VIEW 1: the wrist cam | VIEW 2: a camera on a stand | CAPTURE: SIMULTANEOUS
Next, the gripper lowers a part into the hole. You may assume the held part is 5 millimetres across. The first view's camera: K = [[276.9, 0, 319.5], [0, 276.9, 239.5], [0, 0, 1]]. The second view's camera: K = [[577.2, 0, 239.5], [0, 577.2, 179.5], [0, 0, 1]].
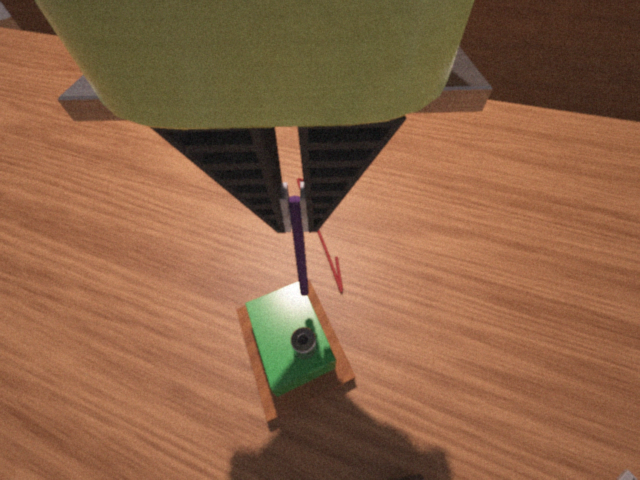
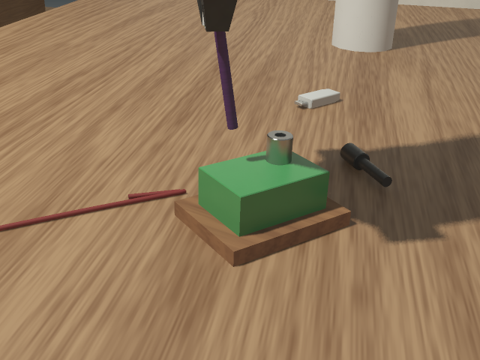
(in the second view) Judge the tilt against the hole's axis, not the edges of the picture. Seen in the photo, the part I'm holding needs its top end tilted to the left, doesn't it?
No
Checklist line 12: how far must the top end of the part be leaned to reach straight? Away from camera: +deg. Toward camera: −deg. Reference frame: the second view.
2.0°
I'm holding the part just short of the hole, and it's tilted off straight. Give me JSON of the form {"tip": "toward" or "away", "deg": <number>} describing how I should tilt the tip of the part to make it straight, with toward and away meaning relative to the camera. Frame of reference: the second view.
{"tip": "toward", "deg": 2.0}
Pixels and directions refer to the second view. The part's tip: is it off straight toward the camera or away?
Away, by 2.0°.
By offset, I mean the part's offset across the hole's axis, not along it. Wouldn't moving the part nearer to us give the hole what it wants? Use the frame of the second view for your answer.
No
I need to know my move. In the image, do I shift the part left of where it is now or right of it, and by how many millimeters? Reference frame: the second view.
Right of it, 22.7 mm
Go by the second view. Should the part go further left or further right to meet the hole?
right
